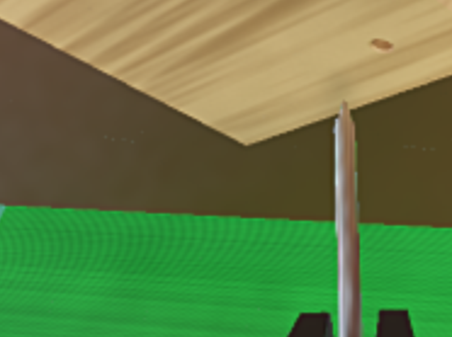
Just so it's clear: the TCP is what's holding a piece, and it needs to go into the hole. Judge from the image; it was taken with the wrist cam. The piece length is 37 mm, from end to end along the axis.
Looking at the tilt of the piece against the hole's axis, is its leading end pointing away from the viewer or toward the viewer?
away
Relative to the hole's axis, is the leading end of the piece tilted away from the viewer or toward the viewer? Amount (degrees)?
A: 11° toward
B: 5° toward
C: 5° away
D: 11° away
C
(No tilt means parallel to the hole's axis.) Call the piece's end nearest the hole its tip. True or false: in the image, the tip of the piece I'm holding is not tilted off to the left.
False
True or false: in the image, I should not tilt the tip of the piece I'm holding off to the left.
True
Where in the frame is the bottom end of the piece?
[343, 101]
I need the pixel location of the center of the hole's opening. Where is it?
[381, 46]
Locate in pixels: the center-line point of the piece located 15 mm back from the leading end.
[347, 219]
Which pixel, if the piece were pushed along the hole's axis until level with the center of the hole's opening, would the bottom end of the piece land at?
[360, 42]
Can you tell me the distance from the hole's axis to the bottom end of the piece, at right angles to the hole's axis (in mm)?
2.7
